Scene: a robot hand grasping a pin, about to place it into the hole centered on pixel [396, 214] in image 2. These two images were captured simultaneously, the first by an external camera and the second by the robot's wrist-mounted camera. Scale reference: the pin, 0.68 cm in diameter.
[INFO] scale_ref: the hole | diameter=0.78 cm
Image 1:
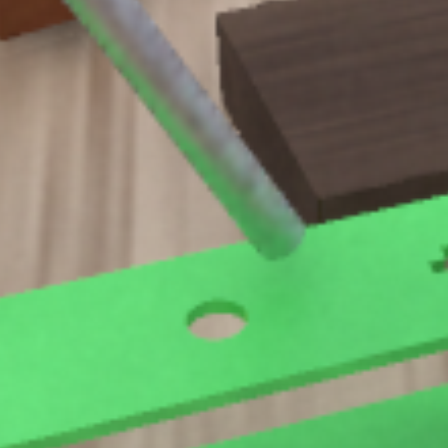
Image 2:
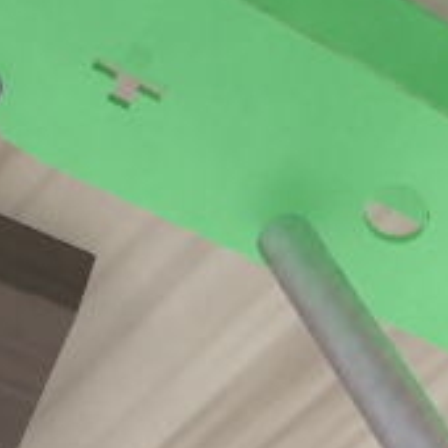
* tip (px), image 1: (281, 238)
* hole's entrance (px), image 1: (216, 319)
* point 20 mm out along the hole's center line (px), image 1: (206, 191)
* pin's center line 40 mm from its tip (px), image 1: (128, 36)
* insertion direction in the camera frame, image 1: [-0.03, 0.81, 0.58]
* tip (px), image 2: (284, 238)
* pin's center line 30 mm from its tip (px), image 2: (396, 409)
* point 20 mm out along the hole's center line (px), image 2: (400, 299)
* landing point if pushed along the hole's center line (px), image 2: (286, 220)
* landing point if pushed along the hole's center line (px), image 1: (282, 266)

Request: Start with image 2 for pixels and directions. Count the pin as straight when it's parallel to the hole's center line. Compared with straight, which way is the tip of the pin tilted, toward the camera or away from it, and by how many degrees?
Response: Toward the camera, 9°

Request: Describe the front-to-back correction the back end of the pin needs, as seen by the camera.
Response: Leaning toward the camera

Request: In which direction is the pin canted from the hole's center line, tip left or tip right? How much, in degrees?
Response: left, 24°

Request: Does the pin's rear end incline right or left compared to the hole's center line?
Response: right

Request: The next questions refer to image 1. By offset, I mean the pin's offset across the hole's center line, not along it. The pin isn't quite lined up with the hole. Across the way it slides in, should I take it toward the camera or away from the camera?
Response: toward

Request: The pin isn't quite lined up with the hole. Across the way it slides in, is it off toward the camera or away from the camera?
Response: away
